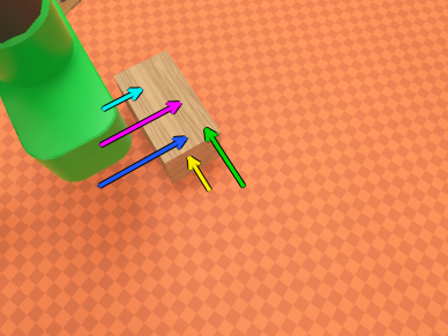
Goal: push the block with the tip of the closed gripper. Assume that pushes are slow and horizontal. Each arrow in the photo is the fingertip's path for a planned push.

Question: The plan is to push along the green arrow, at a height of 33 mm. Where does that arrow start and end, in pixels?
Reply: From (243, 185) to (206, 129)

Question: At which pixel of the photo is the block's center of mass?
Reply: (169, 118)

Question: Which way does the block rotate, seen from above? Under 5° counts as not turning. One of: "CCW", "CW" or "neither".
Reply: CCW
